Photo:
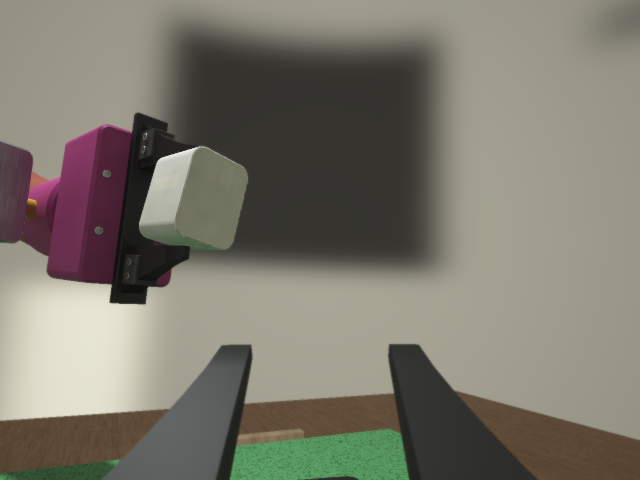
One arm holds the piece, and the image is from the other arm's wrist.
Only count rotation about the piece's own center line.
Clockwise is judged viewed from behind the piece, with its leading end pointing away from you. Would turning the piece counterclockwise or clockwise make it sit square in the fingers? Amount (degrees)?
clockwise, 9°

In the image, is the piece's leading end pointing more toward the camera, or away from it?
toward

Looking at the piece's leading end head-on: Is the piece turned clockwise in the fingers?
yes

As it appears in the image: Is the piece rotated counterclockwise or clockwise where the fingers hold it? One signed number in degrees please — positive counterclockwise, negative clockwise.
-9
